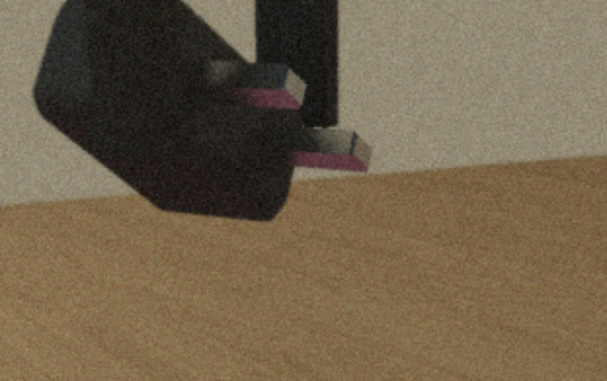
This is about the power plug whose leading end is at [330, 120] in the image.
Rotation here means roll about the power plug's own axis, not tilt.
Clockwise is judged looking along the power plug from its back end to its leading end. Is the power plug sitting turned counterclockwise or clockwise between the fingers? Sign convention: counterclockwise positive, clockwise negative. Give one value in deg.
29

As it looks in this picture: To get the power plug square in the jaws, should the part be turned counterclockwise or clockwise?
counterclockwise

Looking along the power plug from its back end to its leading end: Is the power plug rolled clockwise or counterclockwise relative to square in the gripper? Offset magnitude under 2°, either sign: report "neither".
counterclockwise
